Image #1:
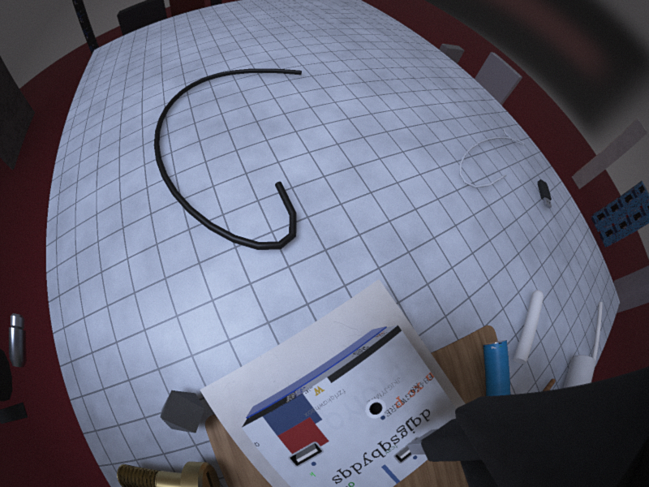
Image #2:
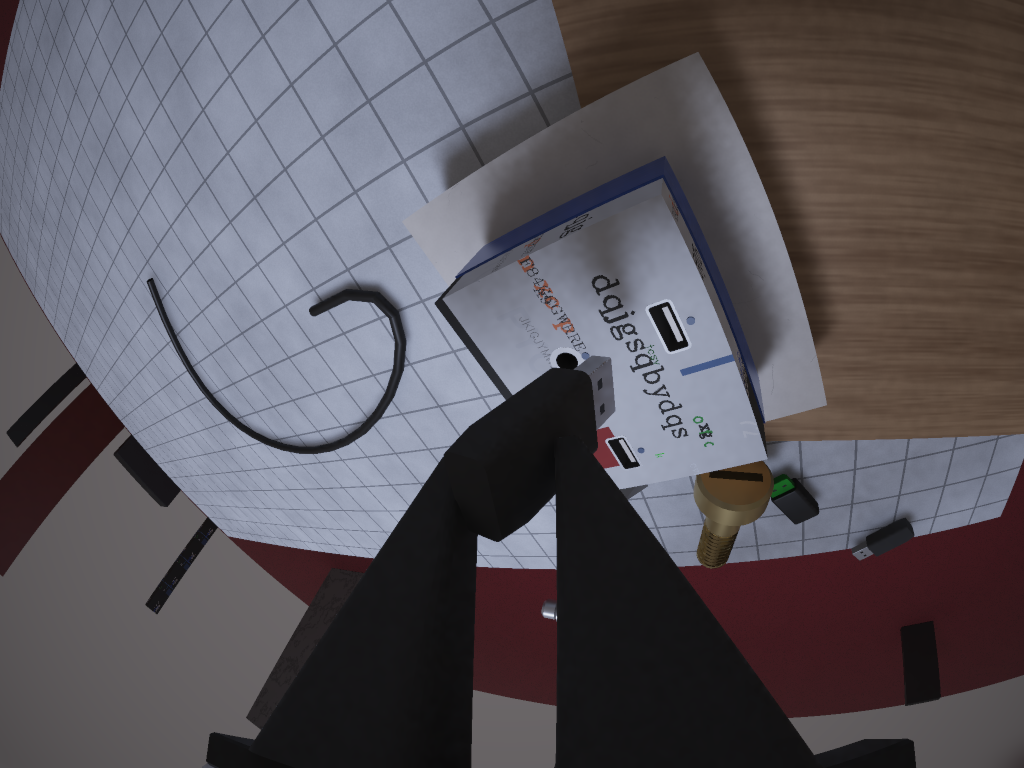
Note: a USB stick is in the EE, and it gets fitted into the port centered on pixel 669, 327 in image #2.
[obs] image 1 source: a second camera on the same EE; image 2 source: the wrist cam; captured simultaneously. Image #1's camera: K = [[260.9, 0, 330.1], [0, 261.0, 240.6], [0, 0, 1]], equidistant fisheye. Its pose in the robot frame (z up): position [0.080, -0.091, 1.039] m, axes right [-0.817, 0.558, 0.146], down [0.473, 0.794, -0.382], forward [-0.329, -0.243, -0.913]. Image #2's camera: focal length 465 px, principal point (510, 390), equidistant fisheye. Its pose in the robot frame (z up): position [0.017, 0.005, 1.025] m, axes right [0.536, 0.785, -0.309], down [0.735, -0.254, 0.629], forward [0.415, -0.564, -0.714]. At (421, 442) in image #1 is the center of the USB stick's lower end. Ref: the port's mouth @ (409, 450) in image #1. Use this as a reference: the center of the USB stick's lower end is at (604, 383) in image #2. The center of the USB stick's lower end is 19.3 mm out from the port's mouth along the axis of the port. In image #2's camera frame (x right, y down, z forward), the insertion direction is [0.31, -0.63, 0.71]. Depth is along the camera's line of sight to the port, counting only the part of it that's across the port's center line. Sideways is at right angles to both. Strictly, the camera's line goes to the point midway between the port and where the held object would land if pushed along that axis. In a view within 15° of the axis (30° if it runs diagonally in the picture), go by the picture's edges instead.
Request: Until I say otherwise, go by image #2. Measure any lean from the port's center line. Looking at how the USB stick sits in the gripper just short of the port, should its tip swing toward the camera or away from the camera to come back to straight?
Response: Its tip should swing 9.5° toward the camera.
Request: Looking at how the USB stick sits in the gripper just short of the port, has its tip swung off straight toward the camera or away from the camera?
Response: Its tip has swung 9.5° away from the camera.
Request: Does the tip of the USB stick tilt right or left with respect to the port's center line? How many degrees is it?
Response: right, 18.6°
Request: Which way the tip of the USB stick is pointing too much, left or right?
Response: It points too much to the right.
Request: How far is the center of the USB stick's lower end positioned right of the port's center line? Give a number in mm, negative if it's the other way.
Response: -11.9
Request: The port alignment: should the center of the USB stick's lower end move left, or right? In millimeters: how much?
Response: right, 11.9 mm
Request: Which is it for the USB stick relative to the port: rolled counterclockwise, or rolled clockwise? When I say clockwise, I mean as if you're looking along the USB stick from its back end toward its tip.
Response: clockwise
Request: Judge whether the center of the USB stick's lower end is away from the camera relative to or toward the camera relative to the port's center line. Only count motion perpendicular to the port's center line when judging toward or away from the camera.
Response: away
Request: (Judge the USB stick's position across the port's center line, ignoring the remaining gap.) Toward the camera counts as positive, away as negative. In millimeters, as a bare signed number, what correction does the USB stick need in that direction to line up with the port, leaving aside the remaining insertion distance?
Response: 3.8
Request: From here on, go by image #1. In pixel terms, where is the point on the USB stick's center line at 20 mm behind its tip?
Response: (458, 437)
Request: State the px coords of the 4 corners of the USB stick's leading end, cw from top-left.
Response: (406, 444), (431, 429), (435, 439), (411, 454)
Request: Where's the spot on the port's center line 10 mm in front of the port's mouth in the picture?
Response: (419, 457)
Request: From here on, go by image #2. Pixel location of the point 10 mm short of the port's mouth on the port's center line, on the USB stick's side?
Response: (667, 352)
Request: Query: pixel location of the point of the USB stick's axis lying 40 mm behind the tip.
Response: (475, 496)
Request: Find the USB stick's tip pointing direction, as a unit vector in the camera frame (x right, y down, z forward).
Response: [0.60, -0.41, 0.69]
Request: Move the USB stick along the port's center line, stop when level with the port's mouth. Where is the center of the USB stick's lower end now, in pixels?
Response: (616, 332)
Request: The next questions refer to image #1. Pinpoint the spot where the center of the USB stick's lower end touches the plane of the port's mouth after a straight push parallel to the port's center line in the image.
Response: (401, 428)
